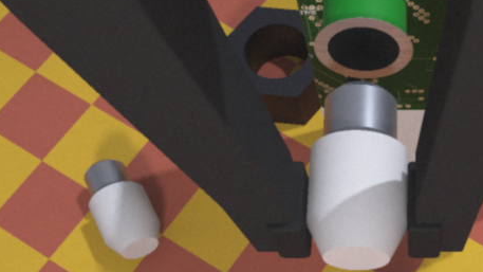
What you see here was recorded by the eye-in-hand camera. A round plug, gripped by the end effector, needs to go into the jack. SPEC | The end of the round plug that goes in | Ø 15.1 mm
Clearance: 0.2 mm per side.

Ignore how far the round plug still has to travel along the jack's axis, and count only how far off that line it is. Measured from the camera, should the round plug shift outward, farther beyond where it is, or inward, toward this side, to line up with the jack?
Outward
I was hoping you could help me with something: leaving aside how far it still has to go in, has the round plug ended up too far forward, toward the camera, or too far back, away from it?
forward
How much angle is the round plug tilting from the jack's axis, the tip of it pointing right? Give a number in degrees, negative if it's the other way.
0
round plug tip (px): (361, 95)
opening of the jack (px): (363, 49)
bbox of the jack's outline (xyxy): [327, 26, 399, 70]
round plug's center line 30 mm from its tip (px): (357, 228)
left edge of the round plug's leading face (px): (336, 94)
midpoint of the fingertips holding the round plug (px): (360, 225)
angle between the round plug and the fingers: 90°
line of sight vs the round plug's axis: 57°
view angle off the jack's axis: 54°
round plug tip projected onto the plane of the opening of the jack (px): (363, 46)
